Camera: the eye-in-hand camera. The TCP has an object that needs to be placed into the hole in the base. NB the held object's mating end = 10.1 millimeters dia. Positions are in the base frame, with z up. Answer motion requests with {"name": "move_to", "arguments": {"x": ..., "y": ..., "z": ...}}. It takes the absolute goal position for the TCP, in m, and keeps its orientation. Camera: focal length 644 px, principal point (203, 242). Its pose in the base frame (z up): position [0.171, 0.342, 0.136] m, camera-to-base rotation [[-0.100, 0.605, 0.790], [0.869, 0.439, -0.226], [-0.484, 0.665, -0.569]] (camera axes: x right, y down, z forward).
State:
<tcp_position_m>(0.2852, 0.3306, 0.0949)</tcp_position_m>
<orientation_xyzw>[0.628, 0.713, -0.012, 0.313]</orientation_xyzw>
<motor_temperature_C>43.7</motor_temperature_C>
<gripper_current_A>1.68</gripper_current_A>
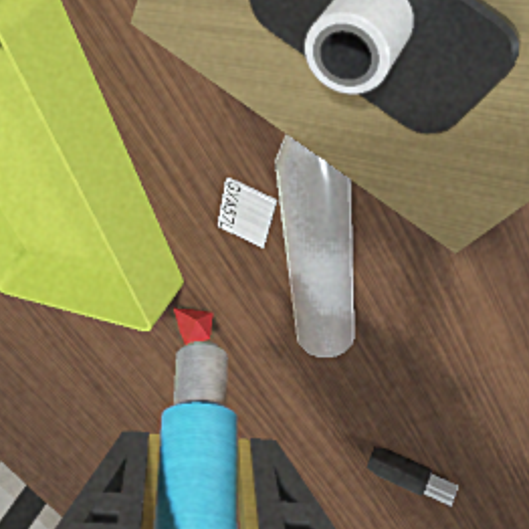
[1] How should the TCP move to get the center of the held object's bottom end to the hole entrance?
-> {"name": "move_to", "arguments": {"x": 0.2456, "y": 0.3302, "z": 0.0451}}
